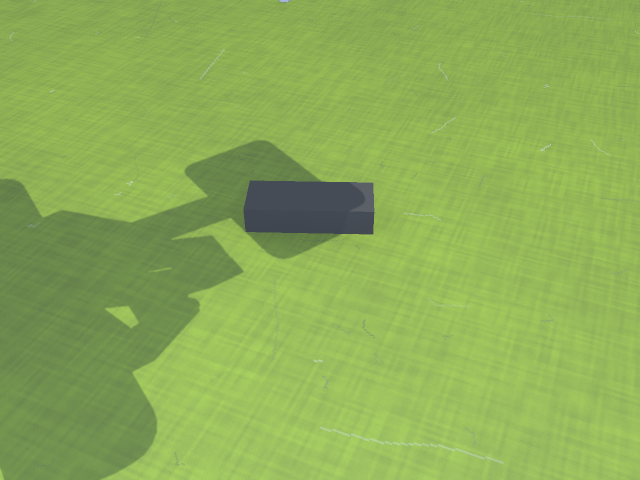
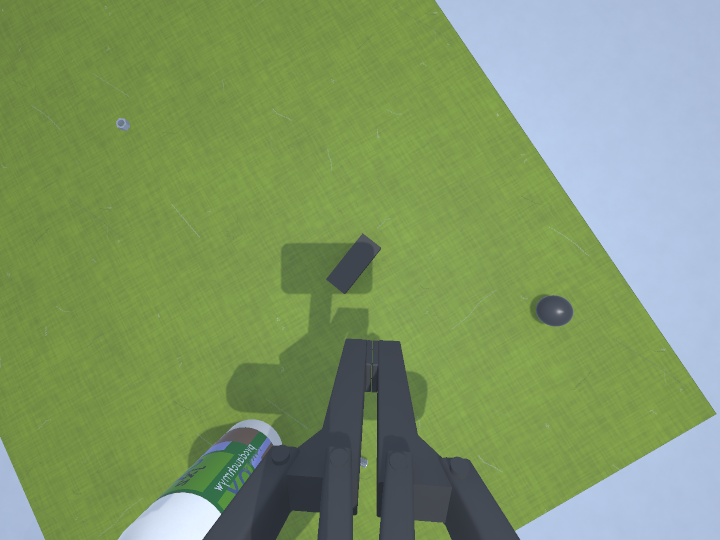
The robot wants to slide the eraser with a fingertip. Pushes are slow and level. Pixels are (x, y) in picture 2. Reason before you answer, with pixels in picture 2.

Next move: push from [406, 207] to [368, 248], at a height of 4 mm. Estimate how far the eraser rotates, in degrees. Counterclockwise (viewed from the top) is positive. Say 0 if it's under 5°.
Center of mass: [353, 264]
The line of the push goes through the center of mass.
That leaves almost no lever to turn it.
Answer: 0
